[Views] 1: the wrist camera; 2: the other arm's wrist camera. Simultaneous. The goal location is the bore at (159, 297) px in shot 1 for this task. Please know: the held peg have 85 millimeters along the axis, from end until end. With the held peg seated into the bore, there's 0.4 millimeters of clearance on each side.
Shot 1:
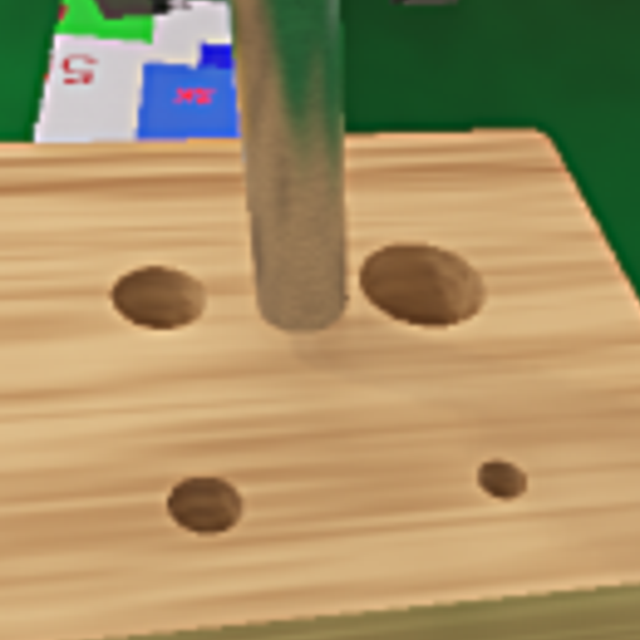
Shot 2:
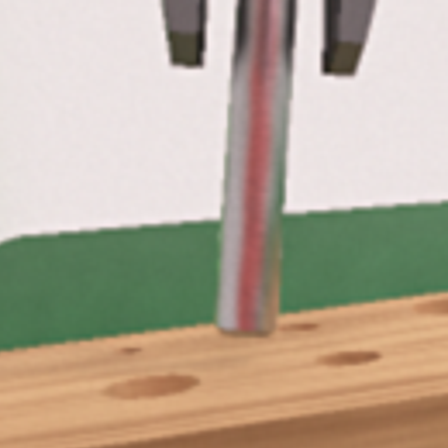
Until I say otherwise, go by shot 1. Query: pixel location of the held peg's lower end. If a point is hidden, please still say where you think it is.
(302, 307)

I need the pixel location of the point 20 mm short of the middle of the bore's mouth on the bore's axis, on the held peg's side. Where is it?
(169, 156)

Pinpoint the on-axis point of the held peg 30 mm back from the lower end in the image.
(289, 98)

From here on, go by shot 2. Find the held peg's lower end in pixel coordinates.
(245, 336)

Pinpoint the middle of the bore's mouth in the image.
(347, 358)

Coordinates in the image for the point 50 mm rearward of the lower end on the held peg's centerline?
(264, 32)

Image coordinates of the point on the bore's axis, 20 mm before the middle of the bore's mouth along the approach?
(337, 235)

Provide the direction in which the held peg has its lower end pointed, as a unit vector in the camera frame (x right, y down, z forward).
[-0.06, 1.00, 0.03]

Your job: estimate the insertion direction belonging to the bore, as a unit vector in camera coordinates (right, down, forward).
[0.09, 0.99, 0.14]

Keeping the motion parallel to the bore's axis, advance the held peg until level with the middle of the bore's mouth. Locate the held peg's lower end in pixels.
(247, 362)

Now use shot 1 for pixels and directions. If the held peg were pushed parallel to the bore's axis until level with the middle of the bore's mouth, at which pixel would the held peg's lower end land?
(298, 335)

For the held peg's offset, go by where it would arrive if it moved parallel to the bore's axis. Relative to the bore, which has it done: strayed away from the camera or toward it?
toward

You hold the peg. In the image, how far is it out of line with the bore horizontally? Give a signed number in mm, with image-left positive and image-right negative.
-16.4 mm

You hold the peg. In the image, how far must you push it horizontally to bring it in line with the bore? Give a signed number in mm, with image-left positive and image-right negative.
+16.4 mm

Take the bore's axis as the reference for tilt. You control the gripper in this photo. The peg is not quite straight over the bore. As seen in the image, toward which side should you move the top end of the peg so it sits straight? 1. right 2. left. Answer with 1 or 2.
1

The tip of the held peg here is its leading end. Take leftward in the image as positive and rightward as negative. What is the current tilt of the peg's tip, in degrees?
-9°

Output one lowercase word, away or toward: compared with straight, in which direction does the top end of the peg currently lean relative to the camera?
toward

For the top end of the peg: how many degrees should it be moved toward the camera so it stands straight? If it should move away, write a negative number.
-7°

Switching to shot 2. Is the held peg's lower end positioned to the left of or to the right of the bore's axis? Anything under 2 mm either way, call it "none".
left
